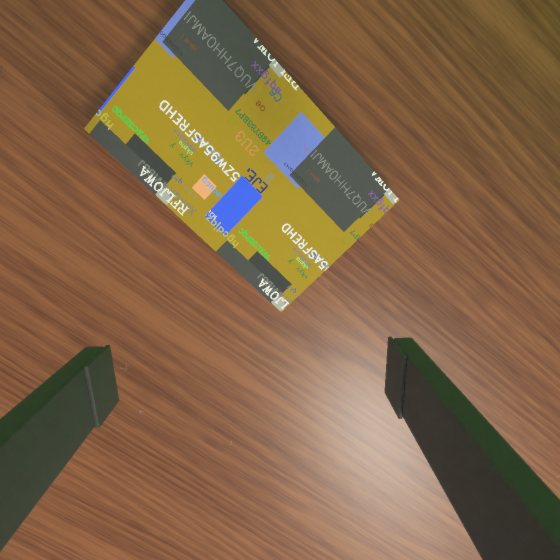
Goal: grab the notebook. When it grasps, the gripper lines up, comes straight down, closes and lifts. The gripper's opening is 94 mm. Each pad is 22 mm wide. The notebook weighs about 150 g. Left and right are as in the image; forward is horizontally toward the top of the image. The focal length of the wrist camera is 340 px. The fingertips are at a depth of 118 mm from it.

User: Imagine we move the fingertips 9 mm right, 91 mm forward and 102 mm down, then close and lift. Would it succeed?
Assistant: No
